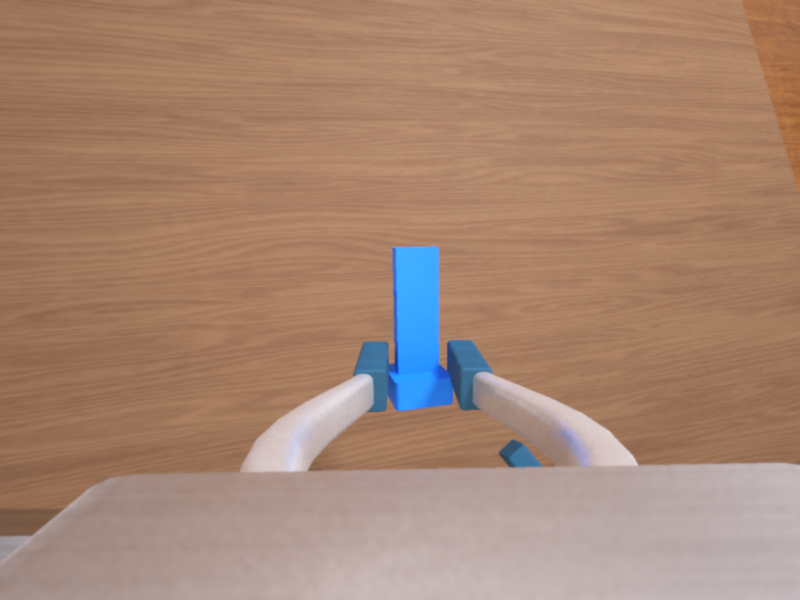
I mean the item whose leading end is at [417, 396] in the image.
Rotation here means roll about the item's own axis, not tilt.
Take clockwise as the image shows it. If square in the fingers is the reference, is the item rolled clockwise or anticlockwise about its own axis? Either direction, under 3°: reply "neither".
Anticlockwise
